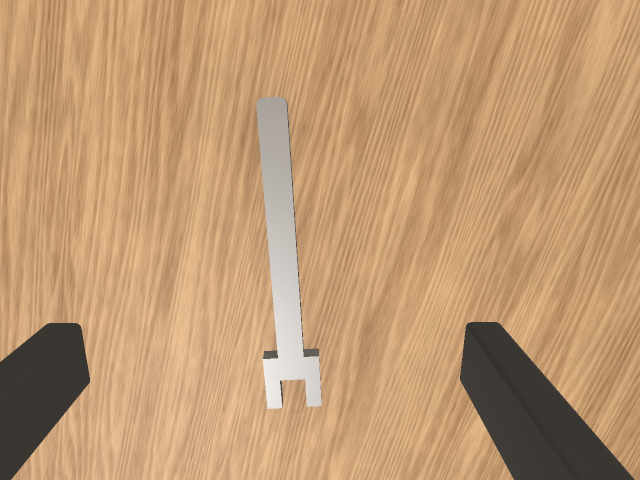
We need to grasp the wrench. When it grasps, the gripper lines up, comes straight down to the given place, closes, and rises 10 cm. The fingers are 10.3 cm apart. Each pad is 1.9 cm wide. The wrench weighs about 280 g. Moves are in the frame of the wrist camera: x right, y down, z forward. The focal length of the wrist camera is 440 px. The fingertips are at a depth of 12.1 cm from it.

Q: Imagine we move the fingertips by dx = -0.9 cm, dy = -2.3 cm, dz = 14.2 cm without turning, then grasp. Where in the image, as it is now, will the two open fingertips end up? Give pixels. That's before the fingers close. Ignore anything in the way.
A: [198, 252] and [371, 252]

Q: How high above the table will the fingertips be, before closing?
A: 0.8 cm

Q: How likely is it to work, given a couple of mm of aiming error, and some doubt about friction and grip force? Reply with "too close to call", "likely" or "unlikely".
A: too close to call
